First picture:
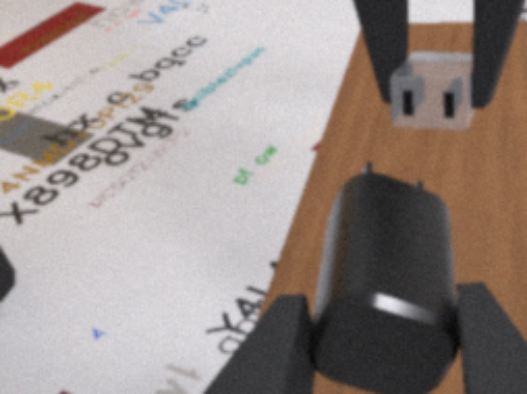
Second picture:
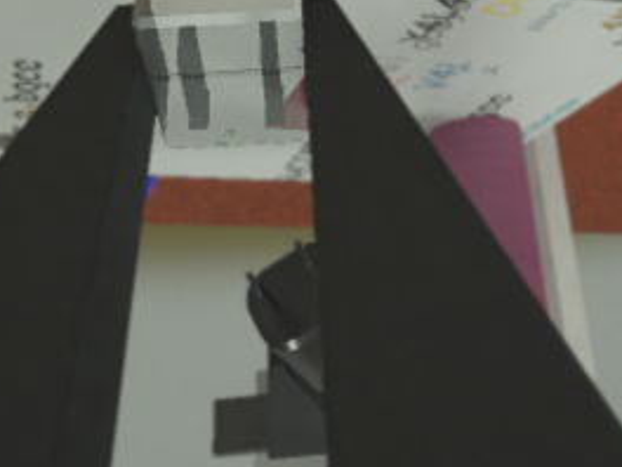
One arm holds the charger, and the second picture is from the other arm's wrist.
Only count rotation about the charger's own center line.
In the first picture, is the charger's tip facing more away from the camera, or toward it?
away
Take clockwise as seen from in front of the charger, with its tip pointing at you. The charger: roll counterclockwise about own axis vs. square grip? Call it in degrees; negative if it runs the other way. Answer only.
+27
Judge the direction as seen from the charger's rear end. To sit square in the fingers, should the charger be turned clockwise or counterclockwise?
counterclockwise
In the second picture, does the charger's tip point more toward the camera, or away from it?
toward
